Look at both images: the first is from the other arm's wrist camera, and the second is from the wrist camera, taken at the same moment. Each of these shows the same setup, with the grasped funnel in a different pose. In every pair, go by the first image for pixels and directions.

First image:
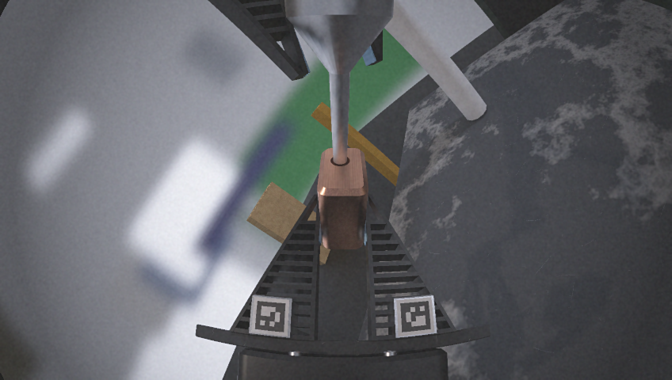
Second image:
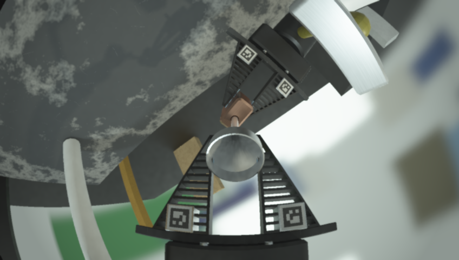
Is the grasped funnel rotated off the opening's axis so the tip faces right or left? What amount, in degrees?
0°
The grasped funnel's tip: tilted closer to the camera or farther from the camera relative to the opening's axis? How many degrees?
0°
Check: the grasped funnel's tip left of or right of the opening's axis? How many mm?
0.0 mm
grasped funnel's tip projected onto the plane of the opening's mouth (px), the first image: (340, 160)

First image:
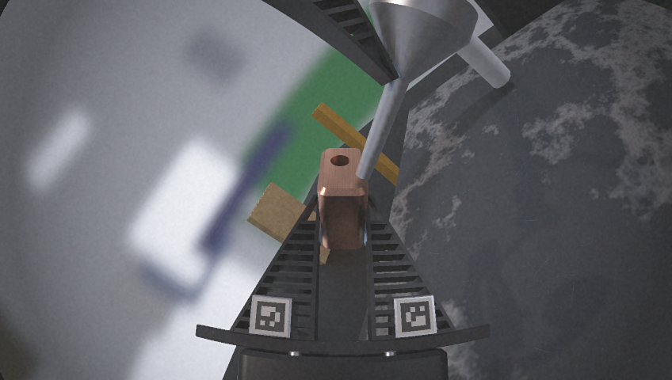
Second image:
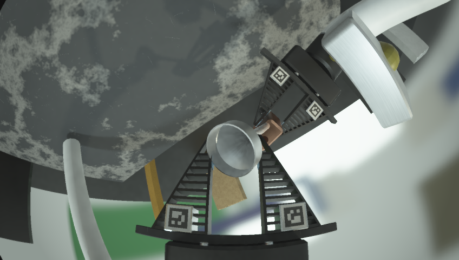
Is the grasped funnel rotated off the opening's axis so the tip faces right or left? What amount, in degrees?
16° left
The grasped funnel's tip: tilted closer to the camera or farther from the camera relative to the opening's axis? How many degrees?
11° closer
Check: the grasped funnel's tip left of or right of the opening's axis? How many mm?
9.6 mm right
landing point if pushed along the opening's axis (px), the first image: (362, 179)
